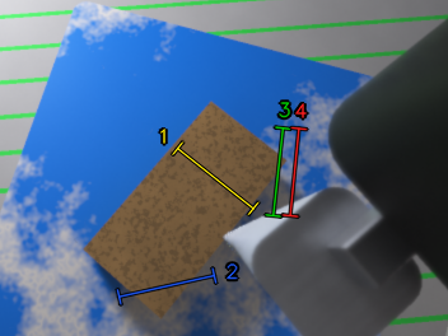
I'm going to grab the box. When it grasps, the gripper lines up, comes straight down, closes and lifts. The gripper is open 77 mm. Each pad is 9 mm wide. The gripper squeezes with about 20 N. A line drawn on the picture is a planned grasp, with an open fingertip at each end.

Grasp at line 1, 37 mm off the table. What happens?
The fingers miss it, and close on air.
